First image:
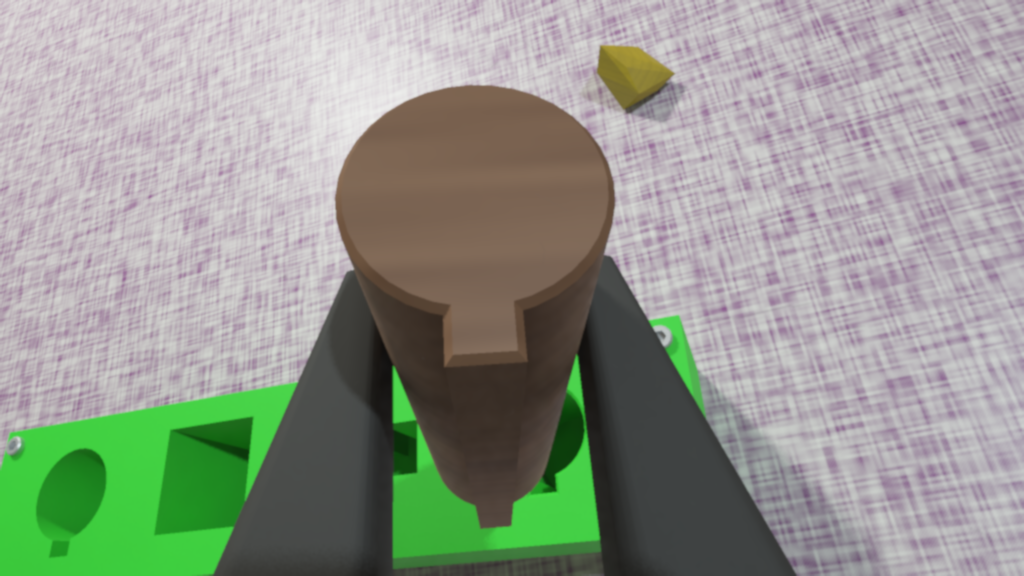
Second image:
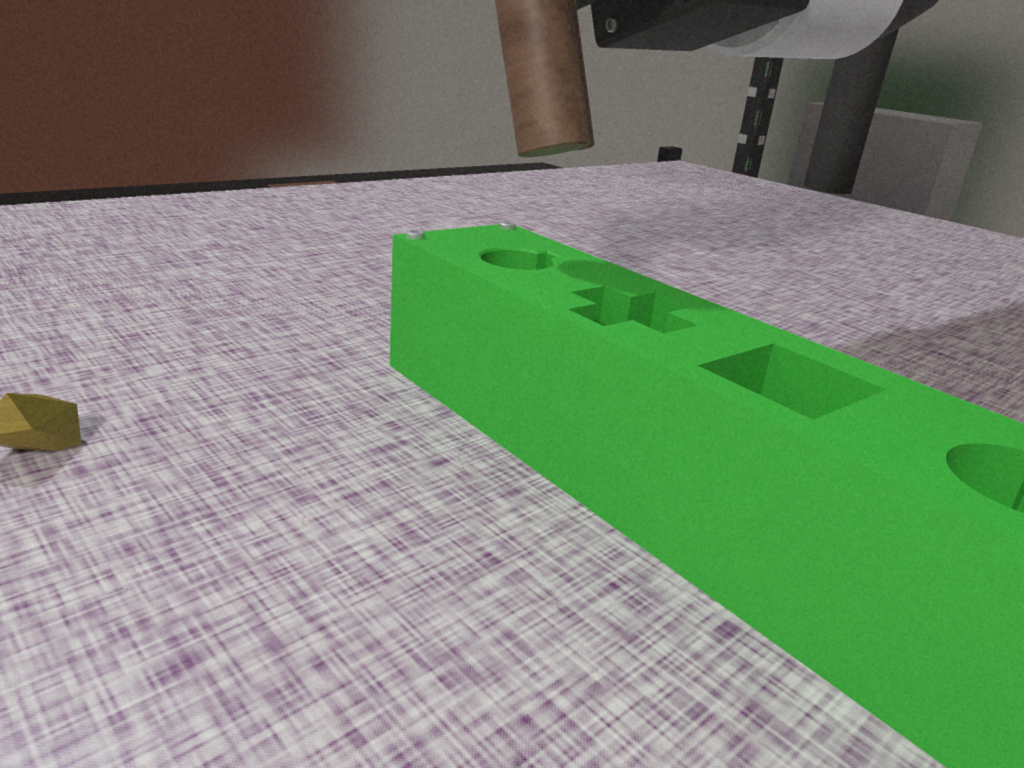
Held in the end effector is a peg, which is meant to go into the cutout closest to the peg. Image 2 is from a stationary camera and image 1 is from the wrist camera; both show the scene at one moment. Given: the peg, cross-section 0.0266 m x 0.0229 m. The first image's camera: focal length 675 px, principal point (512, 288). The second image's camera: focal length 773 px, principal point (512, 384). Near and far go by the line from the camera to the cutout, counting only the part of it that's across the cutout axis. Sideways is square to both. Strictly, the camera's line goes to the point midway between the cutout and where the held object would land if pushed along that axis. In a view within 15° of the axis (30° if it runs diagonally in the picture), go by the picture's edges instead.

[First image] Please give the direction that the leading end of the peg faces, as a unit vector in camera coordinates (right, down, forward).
[-0.01, 0.45, 0.89]

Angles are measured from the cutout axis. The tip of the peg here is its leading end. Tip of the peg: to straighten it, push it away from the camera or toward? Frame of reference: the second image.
Away

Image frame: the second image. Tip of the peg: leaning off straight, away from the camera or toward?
Toward

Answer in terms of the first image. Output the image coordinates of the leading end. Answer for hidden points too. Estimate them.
(491, 449)

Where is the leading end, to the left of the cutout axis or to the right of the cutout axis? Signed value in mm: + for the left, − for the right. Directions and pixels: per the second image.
-8

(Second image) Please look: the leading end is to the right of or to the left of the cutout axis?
Right

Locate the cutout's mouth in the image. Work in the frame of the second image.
(517, 258)

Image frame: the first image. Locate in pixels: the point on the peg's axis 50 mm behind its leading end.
(485, 361)

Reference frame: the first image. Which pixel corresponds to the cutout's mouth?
(538, 429)

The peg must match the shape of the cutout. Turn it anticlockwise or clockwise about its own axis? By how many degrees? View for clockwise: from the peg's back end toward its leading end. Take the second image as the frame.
Clockwise, 1 deg

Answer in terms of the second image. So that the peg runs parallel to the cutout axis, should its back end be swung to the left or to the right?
Right

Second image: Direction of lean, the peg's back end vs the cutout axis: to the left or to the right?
Left

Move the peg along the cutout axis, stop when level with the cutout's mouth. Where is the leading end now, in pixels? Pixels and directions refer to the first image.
(540, 472)

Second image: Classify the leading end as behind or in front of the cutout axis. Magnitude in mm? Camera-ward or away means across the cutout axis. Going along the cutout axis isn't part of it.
Behind, 7 mm

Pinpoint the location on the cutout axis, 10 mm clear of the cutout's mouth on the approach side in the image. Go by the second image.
(520, 227)

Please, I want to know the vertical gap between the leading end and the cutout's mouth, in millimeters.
33 mm

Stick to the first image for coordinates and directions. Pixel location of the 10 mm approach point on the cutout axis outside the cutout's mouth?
(525, 421)

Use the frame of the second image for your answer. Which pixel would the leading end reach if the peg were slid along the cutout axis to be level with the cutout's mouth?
(542, 255)

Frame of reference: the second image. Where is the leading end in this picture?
(554, 150)

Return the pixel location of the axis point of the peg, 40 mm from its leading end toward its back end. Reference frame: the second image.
(535, 15)

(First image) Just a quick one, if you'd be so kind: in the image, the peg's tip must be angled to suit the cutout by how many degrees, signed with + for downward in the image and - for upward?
-13°

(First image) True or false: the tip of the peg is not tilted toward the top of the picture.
True
